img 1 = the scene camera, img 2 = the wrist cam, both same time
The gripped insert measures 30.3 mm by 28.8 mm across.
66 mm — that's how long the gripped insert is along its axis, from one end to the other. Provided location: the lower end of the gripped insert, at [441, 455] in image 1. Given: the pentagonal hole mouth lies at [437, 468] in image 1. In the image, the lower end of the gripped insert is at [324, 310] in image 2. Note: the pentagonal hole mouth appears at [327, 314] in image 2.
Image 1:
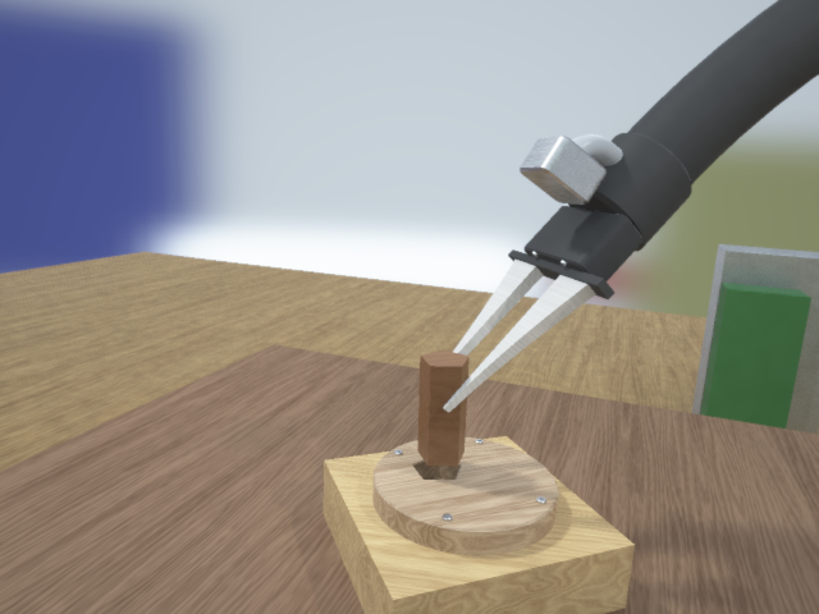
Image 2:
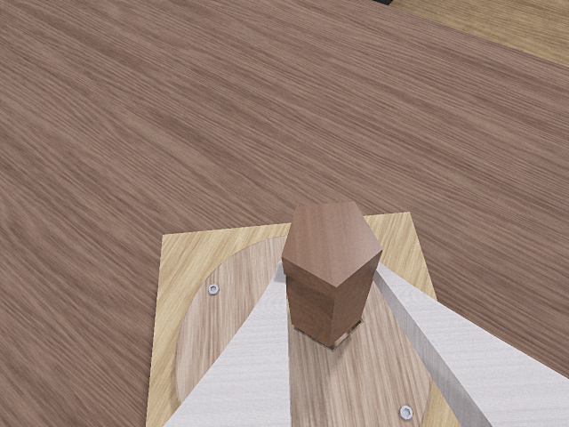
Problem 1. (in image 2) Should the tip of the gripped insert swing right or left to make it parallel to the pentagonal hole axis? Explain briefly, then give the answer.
Tip at [324, 310]
50 mm back along its center line: [328, 261]
If it were straight, that would be at [333, 266]
The difference has a component of 6.7 px left
At about 3.0 px/mm, that's 6.7 / 3.0 = 2.2 mm
Its top leans asin(2.2 / 50) = 3° that way, so its tip points right
Final answer: left
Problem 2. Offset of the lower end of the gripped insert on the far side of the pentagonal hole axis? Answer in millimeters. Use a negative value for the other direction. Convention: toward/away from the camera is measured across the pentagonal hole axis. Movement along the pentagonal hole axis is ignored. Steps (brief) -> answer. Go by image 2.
Image 2: tip at [324, 310], pentagonal hole at [327, 314]
Image 1: tip at [441, 455], pentagonal hole at [437, 468]
Let g be the gap along the axis, d the offset away from image 2's camera, and s the offset to the right in image 2
s ≈ -1.4 mm
In image 2 it looks 1.0 mm out along the axis: 0.29 g + 0.96 d + 0.01 s = 1.0
In image 1 it looks 8.4 mm out along the axis: 0.88 g - 0.04 d + 0.47 s = 8.4
Solving: g = 10.2 mm, d = -2.0 mm
Final answer: -2.0
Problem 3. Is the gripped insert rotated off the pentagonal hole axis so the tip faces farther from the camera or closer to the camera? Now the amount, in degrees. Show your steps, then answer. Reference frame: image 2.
If it were straight, the gripped insert would be seen about 17° from end-on
It's seen about 19° from end-on
Its top leans 19 - 17 = 2° farther from the camera, so its tip points closer to the camera
Final answer: closer, 2°
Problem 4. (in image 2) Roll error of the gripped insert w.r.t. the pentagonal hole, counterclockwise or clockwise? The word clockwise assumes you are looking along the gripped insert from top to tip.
clockwise
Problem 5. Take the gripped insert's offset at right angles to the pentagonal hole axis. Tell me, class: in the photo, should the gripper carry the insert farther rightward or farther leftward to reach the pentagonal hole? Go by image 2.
It should carry it farther rightward.
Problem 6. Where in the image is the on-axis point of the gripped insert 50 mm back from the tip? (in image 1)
[444, 382]
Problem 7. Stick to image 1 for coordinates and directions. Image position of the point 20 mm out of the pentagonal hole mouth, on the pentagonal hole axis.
[439, 439]
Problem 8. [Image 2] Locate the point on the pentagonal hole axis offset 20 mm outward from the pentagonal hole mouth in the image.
[330, 300]
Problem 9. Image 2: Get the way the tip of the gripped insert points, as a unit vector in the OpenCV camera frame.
[0.07, 0.56, 0.83]
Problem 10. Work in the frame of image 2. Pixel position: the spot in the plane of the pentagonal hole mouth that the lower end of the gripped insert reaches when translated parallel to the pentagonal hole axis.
[323, 317]
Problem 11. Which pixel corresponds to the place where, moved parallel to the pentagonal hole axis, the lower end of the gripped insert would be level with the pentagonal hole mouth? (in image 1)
[440, 469]
